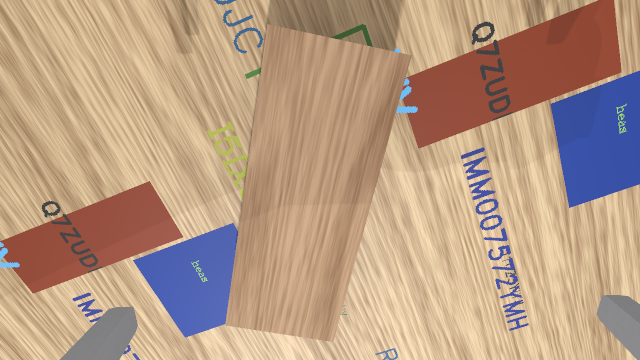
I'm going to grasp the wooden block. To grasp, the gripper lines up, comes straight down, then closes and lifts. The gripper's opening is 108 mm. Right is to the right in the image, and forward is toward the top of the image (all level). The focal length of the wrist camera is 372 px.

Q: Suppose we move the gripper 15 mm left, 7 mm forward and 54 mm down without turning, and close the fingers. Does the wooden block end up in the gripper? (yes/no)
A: yes
